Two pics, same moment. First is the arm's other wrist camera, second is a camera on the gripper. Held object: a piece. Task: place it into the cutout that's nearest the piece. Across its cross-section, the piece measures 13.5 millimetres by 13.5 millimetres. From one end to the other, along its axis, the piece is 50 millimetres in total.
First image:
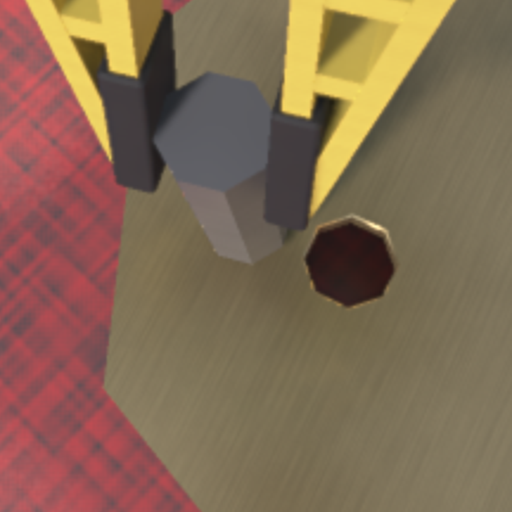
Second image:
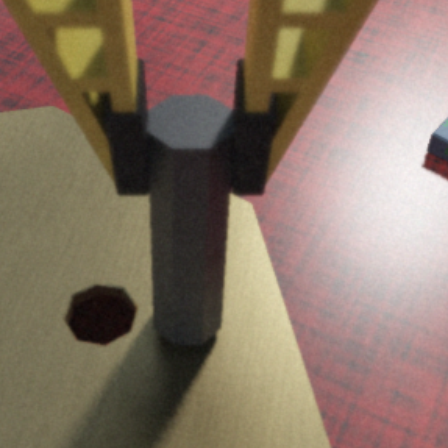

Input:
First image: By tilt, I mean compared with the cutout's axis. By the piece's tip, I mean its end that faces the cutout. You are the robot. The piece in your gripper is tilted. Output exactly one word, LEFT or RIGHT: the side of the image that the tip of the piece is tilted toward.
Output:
RIGHT

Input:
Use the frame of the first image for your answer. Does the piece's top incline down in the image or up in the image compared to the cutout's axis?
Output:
Down

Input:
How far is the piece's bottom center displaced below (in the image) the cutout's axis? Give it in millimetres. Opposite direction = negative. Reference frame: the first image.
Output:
-7

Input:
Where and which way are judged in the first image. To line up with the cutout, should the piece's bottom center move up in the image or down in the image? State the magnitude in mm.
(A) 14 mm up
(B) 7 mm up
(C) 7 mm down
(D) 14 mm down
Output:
C

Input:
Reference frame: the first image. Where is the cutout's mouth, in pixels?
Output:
(350, 261)

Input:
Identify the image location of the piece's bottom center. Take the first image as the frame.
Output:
(246, 219)

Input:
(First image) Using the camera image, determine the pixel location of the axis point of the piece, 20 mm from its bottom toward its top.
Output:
(236, 190)

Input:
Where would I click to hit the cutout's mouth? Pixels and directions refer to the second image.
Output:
(100, 313)

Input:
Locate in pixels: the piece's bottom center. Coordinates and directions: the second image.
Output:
(187, 316)

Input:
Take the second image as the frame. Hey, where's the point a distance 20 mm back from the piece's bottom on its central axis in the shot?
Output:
(188, 248)

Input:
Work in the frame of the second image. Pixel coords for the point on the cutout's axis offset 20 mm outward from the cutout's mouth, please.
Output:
(91, 252)

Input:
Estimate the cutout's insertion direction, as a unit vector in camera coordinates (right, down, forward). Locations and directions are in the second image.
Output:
[0.00, 0.70, 0.72]

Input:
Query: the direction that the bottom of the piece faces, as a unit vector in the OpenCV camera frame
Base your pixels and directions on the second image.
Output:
[-0.01, 0.74, 0.67]

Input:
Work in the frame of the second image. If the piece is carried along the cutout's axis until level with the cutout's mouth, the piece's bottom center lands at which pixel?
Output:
(187, 321)

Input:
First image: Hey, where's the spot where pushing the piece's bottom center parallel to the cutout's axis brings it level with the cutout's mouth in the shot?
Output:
(246, 222)
